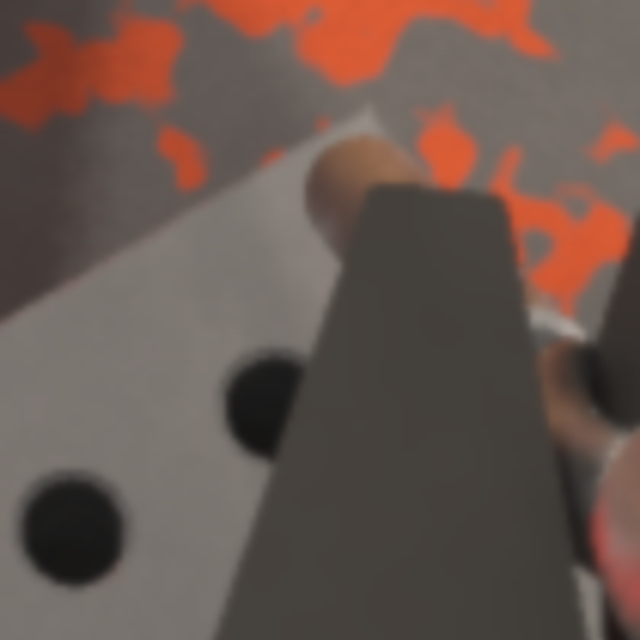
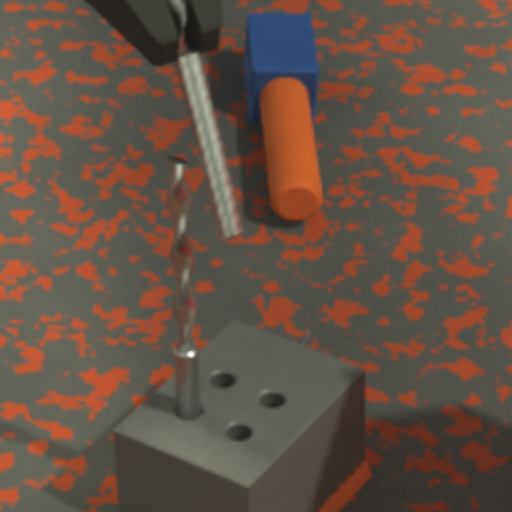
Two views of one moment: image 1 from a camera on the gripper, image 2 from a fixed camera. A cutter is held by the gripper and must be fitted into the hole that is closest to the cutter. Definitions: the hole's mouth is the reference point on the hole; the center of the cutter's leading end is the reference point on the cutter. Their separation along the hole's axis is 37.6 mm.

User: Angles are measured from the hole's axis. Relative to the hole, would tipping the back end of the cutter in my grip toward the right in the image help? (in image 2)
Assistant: Yes

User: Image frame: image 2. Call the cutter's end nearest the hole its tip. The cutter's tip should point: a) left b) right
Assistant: a

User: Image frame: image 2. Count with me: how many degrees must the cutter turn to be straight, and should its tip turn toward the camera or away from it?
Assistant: 19.8 degrees, away from the camera.
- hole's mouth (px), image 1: (277, 408)
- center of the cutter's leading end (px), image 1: (362, 193)
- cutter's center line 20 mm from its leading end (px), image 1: (470, 318)
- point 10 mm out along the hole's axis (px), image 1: (296, 359)
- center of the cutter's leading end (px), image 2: (231, 235)
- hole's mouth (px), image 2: (238, 431)
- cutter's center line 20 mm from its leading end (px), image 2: (199, 107)
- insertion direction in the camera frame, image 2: [0.06, 0.83, 0.55]
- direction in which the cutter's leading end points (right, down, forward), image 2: [0.25, 0.94, 0.22]
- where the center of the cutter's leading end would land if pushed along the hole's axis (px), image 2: (238, 431)
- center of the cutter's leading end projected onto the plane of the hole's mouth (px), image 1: (278, 408)
